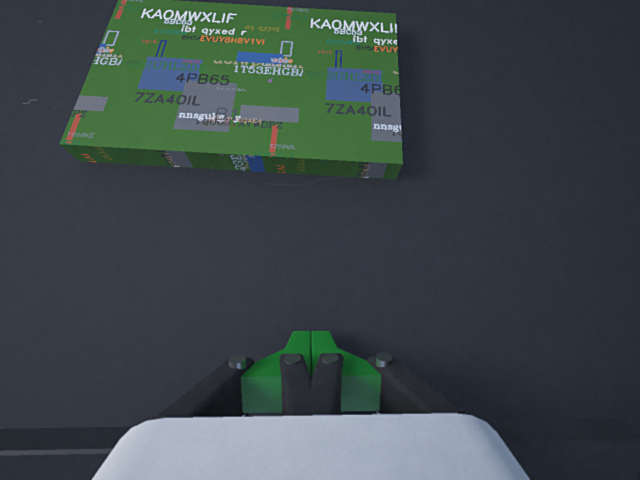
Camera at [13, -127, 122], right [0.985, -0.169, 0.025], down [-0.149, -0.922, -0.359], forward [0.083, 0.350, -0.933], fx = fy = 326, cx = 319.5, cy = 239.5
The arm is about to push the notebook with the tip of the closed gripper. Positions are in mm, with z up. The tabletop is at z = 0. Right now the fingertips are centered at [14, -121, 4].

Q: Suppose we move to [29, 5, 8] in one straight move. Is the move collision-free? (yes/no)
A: no
